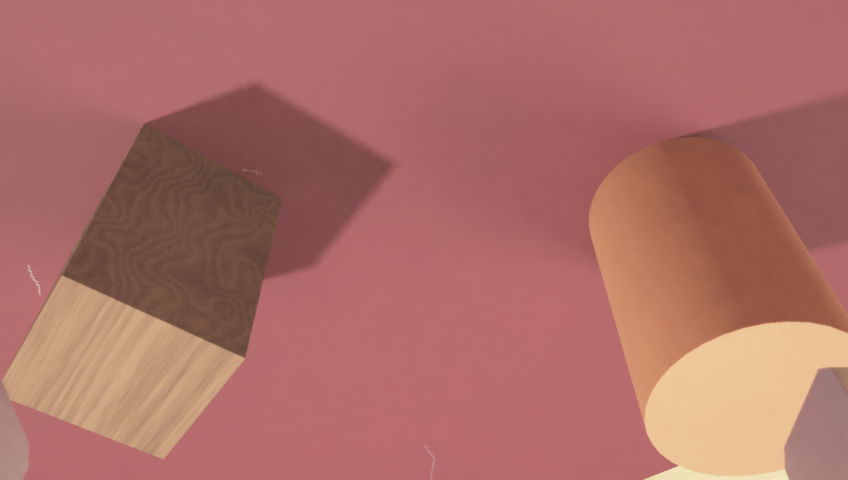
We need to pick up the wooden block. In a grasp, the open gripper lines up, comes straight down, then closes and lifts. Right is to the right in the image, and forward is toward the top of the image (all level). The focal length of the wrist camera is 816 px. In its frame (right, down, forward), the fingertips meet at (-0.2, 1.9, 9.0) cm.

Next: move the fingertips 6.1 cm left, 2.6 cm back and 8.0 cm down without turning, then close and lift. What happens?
It slips out as the fingers close.

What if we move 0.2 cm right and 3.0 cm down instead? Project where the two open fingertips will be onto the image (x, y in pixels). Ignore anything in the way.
(110, 238) and (731, 243)

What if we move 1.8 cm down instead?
(68, 298) and (748, 302)

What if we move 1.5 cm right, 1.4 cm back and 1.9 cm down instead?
(202, 369) and (825, 372)
